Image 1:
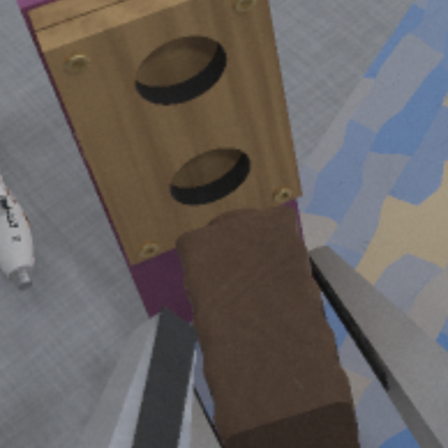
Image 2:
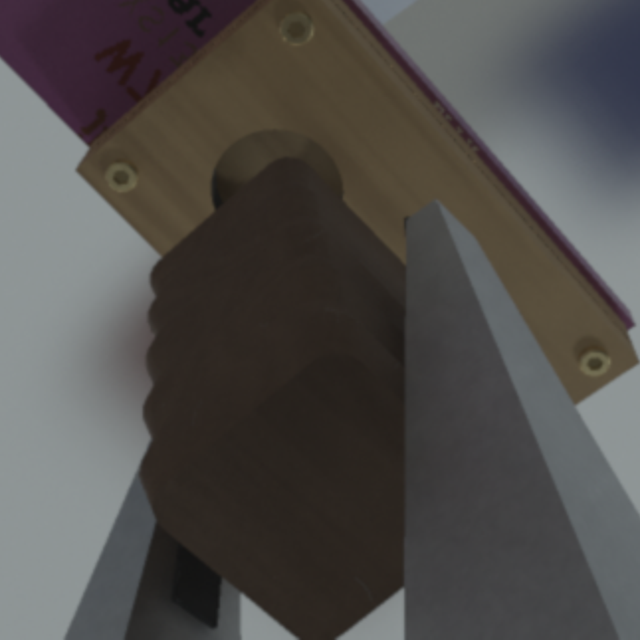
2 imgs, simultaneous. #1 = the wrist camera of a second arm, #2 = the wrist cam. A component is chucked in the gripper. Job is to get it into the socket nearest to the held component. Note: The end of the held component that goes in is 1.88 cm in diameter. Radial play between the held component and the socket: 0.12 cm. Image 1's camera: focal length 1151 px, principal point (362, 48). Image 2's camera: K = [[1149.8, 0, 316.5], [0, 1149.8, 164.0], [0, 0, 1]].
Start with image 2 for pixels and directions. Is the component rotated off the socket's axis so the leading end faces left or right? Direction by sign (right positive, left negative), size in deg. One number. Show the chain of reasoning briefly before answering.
Leading end at (279, 261)
50 mm back along its center line: (319, 466)
If it were straight, that would be at (240, 477)
The difference has a component of 74.8 px right
At about 9.69 px/mm, that's 74.8 / 9.69 = 7.7 mm
Its back end leans asin(7.7 / 50) = 9° that way, so its leading end points left
Answer: -9
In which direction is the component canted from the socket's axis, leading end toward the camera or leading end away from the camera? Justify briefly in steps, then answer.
Leading end at (279, 261)
50 mm back along its center line: (319, 466)
If it were straight, that would be at (240, 477)
The difference has a component of 21.6 px toward the camera
At about 8.04 px/mm, that's 21.6 / 8.04 = 2.7 mm
Its back end leans asin(2.7 / 50) = 3° that way, so its leading end points away from the camera
Answer: away
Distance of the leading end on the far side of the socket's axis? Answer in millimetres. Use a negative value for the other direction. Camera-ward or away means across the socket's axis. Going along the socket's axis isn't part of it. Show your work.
Image 2: leading end at (279, 261), socket at (276, 191)
Image 1: leading end at (237, 233), socket at (210, 177)
Let g be the gap along the axis, d the offset away from image 2's camera, and s the offset to the right in image 2
s ≈ 2.4 mm
In image 2 it looks 9.7 mm out along the axis: 0.4 g + 0.92 d - 0.02 s = 9.7
In image 1 it looks 14.7 mm out along the axis: 0.81 g - 0.32 d - 0.49 s = 14.7
Solving: g = 20.3 mm, d = 1.8 mm
Answer: 1.8
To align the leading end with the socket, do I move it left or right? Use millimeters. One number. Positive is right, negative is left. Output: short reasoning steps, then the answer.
Leading end at (279, 261), socket at (276, 191)
Gap along the axis ≈ 20.2 mm
Pushed straight in, it lands at (289, 204)
Its miss has a component of 15.1 px right
Scale that way ≈ 6.27 px/mm
Offset = 15.1 / 6.27 = 2.4 mm
Answer: -2.4
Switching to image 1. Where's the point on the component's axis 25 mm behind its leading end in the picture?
(260, 320)
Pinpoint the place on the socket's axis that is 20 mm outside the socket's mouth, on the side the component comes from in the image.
(239, 239)
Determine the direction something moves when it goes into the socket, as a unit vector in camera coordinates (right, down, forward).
[-0.42, -0.67, 0.61]
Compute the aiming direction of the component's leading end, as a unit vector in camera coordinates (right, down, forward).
[-0.28, -0.66, 0.70]
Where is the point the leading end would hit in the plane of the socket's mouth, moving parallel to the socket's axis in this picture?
(208, 170)
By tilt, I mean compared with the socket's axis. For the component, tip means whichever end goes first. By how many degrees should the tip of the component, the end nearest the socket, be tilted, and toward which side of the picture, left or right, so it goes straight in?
7° to the left
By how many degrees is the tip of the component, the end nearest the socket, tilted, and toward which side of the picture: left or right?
7° to the right
